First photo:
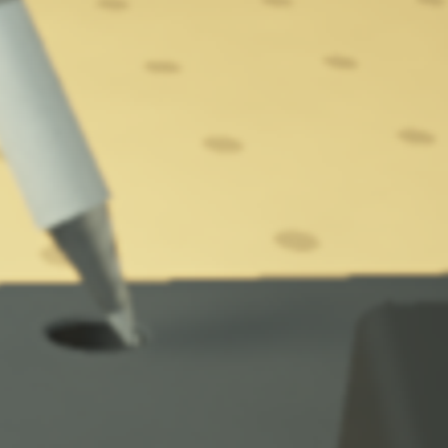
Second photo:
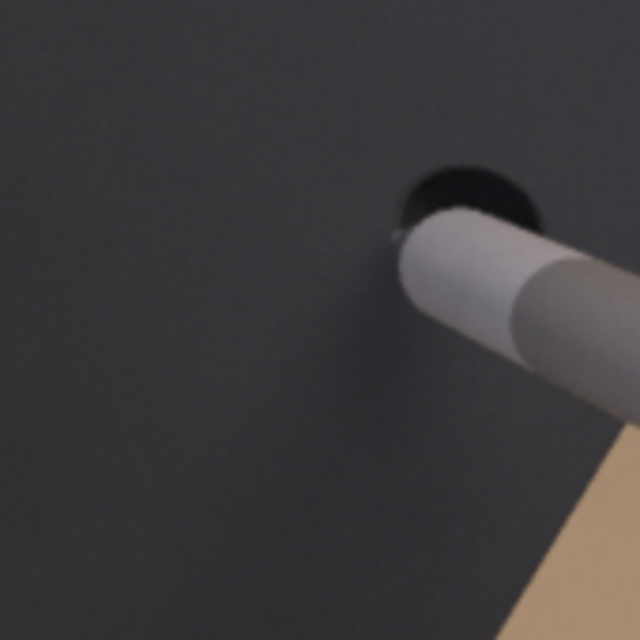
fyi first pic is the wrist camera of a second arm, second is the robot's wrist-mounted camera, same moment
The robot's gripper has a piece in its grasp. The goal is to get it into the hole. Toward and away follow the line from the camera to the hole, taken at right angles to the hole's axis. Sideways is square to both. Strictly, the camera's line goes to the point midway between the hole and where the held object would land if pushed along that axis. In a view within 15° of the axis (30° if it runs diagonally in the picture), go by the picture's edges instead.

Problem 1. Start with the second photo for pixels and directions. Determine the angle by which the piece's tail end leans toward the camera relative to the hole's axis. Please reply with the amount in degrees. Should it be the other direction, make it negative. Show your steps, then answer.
Leading end at [398, 237]
30 mm back along its center line: [538, 303]
If it were straight, that would be at [318, 404]
The difference has a component of 145.8 px toward the camera
At about 13.36 px/mm, that's 145.8 / 13.36 = 10.9 mm
Its tail end leans asin(10.9 / 30) = 21° that way, so its leading end points away from the camera
So: 21
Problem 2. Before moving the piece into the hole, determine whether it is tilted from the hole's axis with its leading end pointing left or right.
left
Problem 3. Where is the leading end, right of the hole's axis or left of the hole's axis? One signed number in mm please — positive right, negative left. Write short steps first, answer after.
Leading end at [398, 237], hole at [470, 232]
Gap along the axis ≈ 0.4 mm
Pushed straight in, it lands at [398, 235]
Its miss has a component of 64.1 px left
Scale that way ≈ 13.78 px/mm
Offset = 64.1 / 13.78 = 4.7 mm
So: -4.7
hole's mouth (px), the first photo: [97, 333]
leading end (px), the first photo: [133, 343]
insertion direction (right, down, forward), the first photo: [-0.02, 0.95, 0.32]
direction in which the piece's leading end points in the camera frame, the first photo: [0.41, 0.91, 0.05]
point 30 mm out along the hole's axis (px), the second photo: [405, 396]
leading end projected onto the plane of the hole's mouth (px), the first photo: [133, 347]
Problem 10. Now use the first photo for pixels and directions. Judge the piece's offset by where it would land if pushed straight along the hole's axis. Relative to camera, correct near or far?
Far
